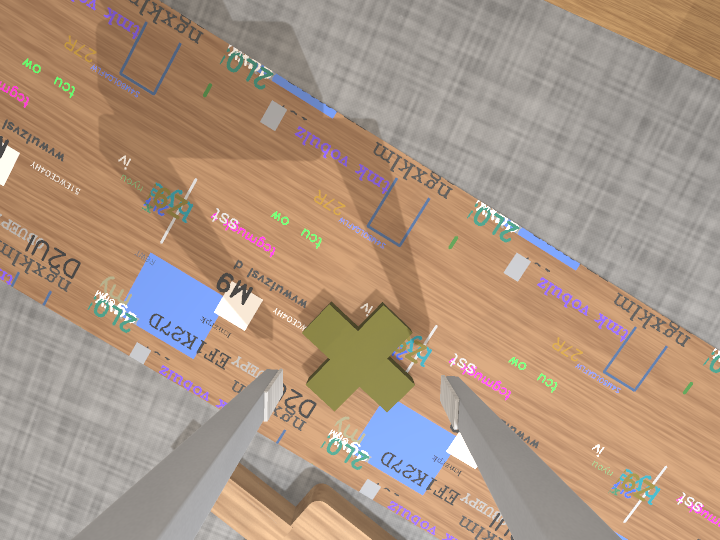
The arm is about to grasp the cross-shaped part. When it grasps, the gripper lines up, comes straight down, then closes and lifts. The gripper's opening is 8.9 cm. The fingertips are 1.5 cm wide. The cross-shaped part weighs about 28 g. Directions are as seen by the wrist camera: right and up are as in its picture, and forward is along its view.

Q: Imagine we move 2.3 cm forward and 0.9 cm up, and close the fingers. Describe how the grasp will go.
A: It's held firmly, and lifts cleanly.

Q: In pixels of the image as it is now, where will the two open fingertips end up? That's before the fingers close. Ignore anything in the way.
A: (292, 353) and (430, 358)

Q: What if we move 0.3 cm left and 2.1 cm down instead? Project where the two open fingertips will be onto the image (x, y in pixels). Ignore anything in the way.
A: (277, 417) and (434, 424)

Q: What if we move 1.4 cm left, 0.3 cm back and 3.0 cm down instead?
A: (257, 437) and (417, 443)
